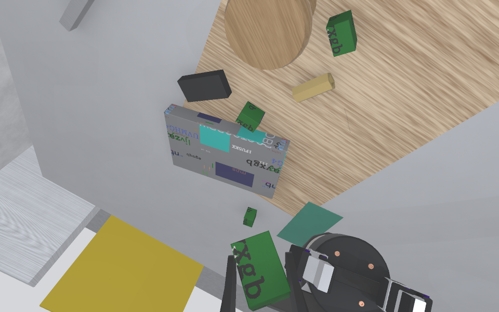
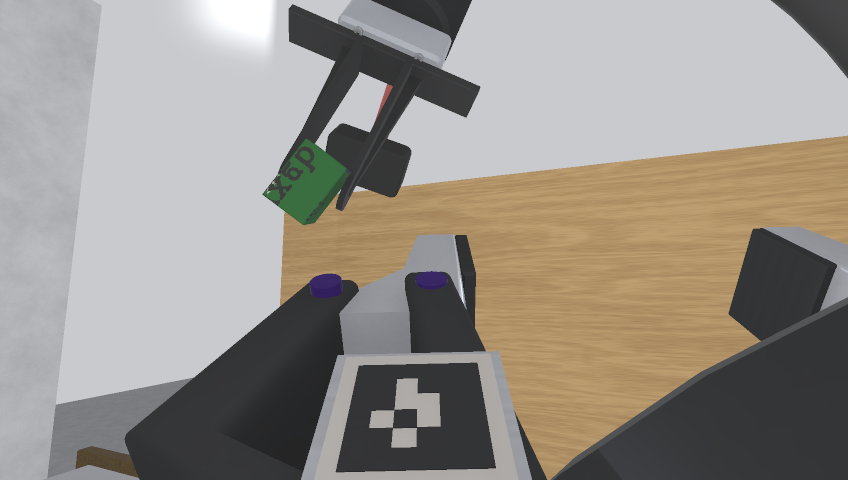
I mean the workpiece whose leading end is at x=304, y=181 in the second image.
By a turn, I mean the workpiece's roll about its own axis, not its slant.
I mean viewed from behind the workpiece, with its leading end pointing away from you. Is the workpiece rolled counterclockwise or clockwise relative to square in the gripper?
Counterclockwise
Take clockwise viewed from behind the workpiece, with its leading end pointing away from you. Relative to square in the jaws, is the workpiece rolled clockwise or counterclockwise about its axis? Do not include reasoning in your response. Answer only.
Counterclockwise
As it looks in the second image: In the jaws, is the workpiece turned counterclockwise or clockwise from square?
Clockwise
